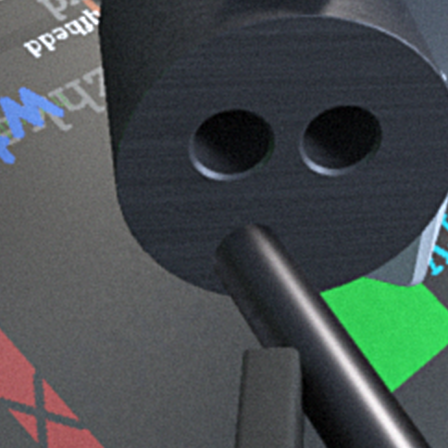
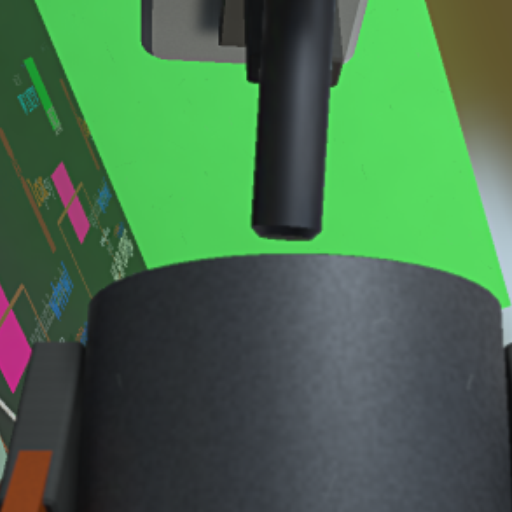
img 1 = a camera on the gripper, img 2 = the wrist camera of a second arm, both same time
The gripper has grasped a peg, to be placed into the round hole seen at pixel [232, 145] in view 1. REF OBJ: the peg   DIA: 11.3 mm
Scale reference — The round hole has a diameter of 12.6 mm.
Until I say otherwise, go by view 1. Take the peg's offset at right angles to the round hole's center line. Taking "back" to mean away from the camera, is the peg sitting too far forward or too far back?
too far back
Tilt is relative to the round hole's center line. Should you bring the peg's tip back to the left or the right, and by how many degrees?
The right, 15°
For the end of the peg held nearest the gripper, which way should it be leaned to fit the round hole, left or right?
left
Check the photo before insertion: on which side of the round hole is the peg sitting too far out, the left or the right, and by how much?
The left, 2.0 mm
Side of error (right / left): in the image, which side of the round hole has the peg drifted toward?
Left
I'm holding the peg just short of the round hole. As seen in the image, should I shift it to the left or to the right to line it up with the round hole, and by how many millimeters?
To the right, 2.0 mm
